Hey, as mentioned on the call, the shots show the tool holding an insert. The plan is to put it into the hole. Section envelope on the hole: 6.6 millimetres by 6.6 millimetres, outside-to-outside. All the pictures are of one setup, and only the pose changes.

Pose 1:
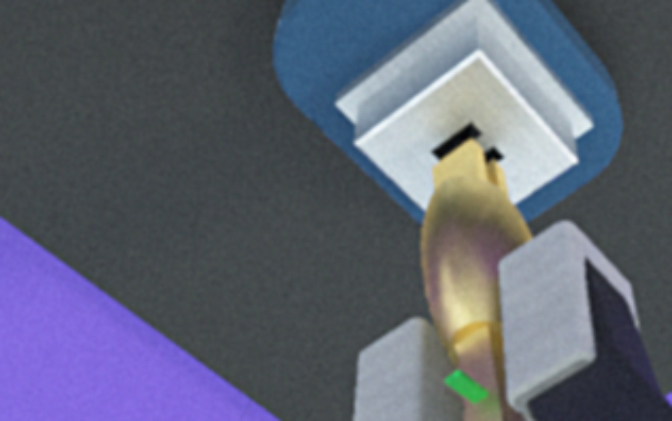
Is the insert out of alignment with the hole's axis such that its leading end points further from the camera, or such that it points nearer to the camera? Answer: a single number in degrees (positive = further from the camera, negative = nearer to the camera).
-5
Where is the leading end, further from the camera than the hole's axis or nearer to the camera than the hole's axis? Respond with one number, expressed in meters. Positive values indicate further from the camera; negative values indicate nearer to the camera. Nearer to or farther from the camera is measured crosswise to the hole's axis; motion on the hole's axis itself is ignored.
0.0001
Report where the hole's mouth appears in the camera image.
(467, 154)
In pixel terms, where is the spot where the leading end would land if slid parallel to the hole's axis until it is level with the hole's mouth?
(467, 155)

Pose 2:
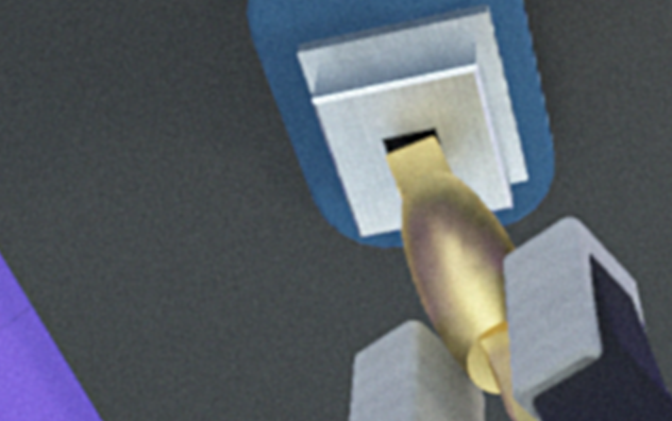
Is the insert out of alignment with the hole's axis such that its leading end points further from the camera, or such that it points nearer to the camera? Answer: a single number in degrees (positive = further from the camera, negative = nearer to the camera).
-9
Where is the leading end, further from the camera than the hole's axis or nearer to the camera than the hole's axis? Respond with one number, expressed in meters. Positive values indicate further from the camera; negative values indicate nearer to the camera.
0.0000
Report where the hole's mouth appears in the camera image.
(415, 157)
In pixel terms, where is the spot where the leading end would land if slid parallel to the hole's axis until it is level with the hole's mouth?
(415, 156)

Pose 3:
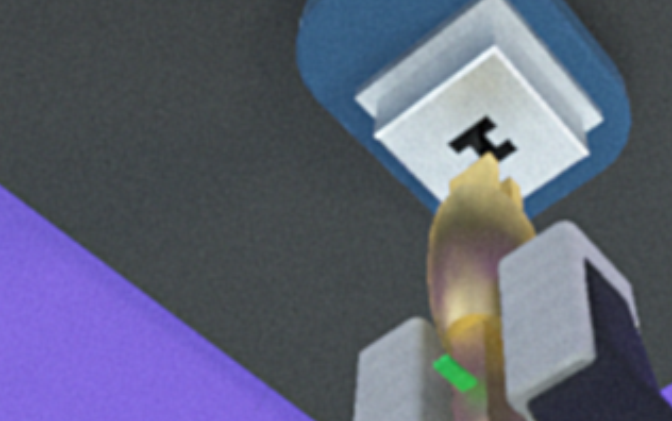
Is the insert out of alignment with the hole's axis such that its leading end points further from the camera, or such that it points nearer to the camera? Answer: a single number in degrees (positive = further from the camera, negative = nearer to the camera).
0
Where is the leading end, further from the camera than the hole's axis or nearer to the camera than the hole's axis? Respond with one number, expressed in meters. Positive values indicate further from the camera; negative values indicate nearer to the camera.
0.0000
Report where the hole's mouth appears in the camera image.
(482, 146)
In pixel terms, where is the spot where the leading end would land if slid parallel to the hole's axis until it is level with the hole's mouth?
(482, 146)

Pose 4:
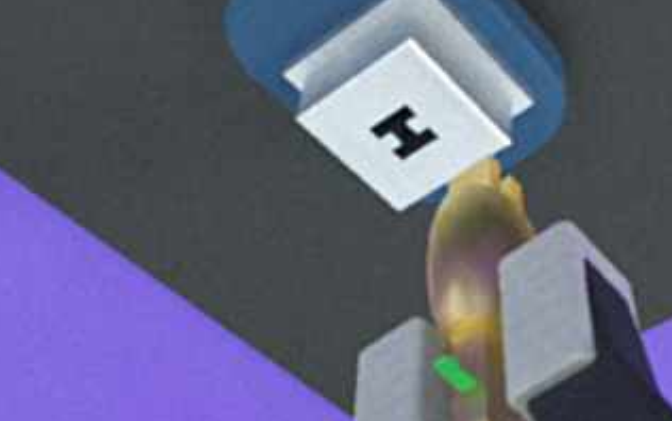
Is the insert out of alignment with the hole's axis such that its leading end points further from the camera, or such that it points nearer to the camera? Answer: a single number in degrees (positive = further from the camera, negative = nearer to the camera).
7
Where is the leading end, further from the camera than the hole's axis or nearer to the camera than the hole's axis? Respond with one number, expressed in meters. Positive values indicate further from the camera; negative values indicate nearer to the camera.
-0.0014
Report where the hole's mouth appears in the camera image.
(404, 133)
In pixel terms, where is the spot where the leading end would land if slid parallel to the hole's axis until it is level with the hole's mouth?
(487, 132)
